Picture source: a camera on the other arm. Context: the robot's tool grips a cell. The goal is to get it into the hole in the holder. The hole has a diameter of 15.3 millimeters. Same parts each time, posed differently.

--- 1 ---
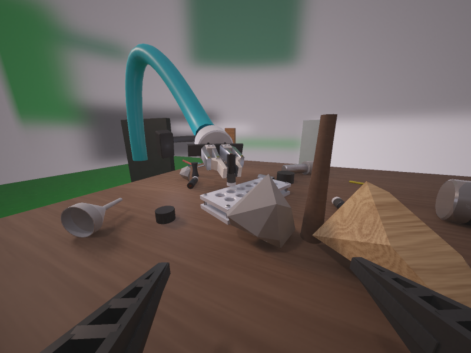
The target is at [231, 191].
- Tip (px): [231, 185]

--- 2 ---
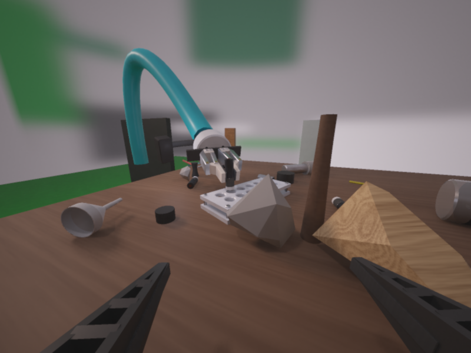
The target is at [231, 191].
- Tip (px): [230, 188]

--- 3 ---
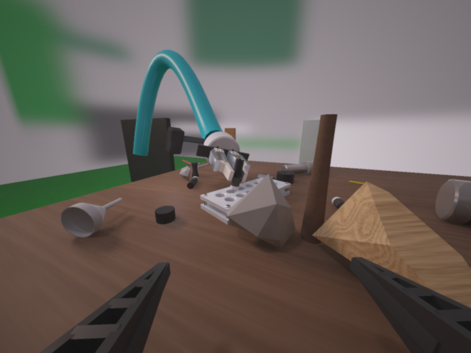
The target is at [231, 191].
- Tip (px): [234, 188]

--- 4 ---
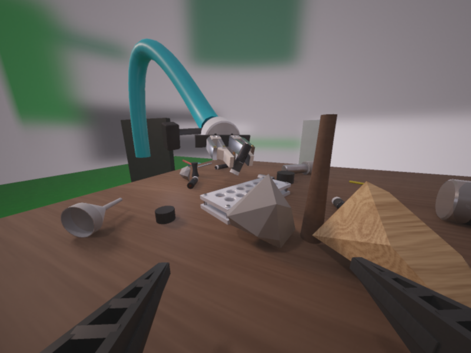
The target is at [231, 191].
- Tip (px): [233, 173]

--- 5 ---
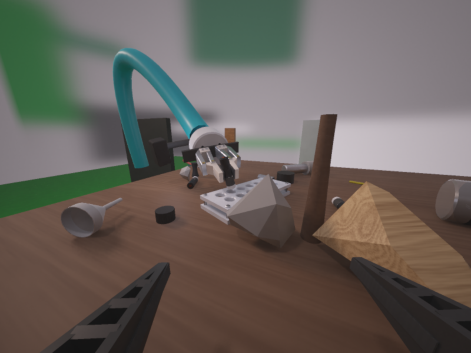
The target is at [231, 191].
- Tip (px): [231, 187]

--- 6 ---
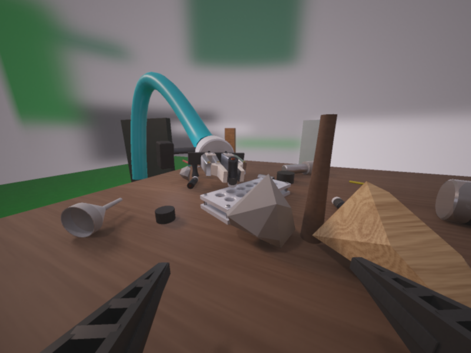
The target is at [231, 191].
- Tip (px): [232, 184]

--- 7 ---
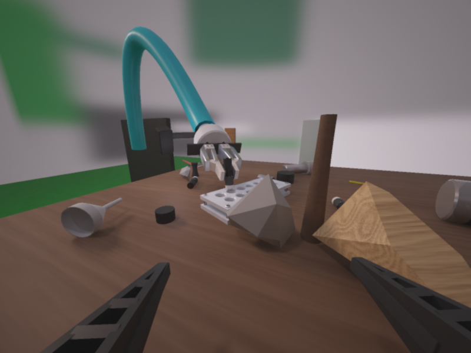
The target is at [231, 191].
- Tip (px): [229, 188]

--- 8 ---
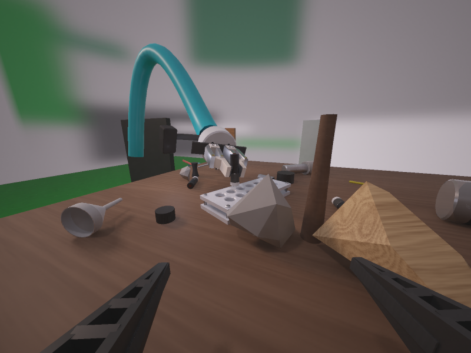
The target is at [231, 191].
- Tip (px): [234, 185]
